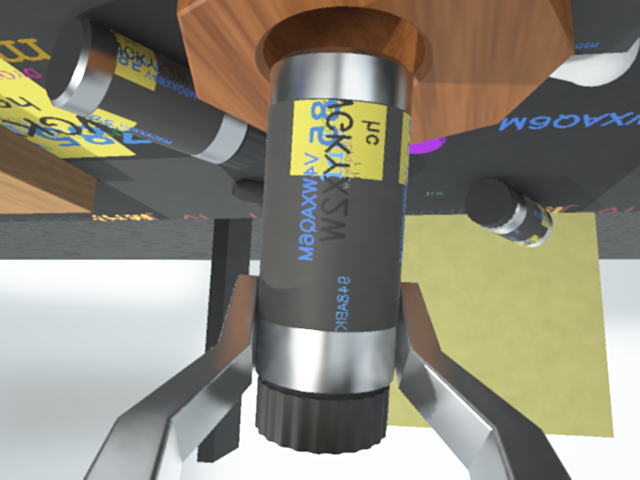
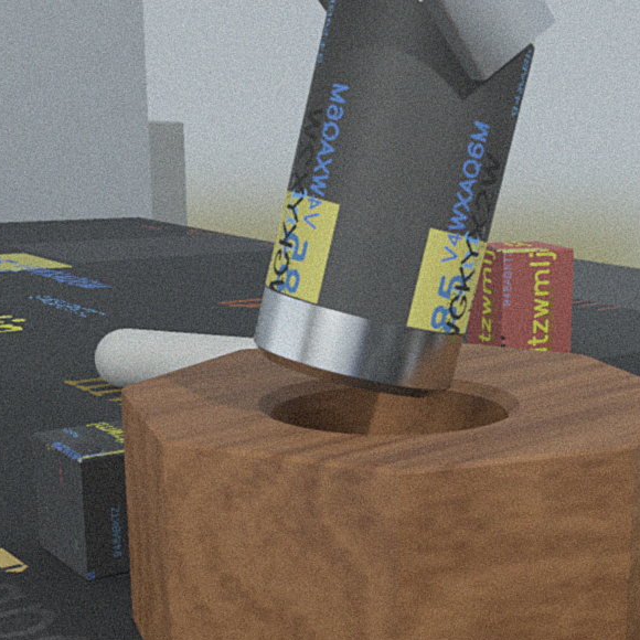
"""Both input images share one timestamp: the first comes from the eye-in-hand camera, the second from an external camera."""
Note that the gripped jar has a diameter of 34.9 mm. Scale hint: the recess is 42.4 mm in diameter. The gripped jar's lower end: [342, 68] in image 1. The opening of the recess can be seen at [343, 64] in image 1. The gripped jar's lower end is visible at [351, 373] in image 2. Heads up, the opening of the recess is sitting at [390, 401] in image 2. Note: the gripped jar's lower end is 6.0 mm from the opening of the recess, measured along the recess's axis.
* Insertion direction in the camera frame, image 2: [-0.03, 0.97, 0.24]
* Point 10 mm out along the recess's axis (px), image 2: [390, 347]
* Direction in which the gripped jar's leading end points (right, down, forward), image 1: [0.06, -1.00, -0.03]
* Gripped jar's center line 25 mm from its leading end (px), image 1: [336, 170]
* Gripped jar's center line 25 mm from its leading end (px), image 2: [384, 233]

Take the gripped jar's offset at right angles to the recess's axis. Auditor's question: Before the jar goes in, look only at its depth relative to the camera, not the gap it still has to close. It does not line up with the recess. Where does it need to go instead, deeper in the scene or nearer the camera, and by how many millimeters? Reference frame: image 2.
Deeper in the scene, 4 mm
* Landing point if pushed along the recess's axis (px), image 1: [342, 46]
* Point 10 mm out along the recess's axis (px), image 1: [342, 99]
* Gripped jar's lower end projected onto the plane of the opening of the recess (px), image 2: [351, 407]

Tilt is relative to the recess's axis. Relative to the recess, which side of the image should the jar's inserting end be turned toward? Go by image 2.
Right

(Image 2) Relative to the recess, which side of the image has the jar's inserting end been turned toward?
Left
